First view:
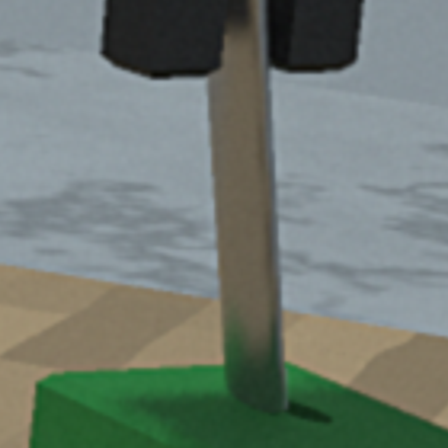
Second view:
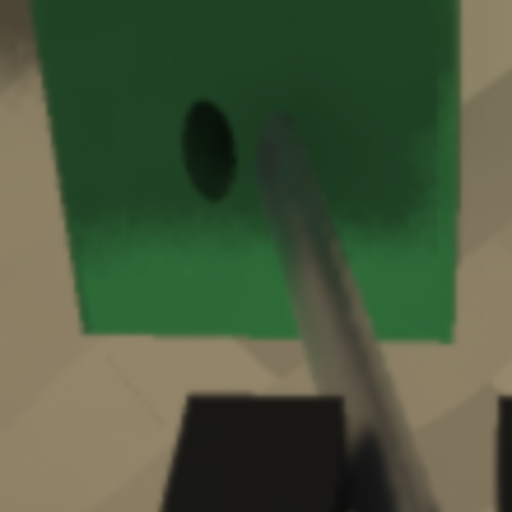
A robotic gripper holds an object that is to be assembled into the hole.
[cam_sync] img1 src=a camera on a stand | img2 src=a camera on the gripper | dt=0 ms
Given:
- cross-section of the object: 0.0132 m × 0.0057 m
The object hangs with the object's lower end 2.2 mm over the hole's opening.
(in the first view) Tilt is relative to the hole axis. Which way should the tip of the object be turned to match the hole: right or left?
Left

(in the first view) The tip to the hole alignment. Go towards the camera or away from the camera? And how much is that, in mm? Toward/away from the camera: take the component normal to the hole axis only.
Away, 5.1 mm

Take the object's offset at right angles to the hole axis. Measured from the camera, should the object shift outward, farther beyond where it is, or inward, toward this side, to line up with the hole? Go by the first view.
Outward

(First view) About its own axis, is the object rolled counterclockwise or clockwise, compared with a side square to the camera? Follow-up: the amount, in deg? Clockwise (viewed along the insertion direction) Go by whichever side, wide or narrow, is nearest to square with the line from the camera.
Counterclockwise, 33 degrees

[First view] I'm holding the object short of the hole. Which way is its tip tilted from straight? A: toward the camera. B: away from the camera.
B
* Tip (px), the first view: x=256, y=398
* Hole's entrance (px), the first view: x=300, y=411
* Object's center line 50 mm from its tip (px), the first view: x=237, y=74
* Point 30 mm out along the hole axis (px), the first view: x=329, y=206
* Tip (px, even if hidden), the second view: x=280, y=164
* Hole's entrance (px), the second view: x=209, y=151
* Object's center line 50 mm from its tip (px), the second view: x=375, y=455
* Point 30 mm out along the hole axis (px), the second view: x=147, y=330
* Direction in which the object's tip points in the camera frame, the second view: [-0.24, -0.34, 0.91]
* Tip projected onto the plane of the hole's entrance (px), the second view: x=282, y=152
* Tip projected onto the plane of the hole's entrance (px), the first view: x=254, y=413

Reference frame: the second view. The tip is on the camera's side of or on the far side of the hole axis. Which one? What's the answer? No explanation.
Camera's side

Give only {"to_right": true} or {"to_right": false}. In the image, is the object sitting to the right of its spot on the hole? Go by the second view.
{"to_right": true}

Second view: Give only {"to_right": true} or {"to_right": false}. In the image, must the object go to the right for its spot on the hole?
{"to_right": false}

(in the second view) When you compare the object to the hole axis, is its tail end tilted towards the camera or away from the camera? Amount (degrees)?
Towards, 11 degrees
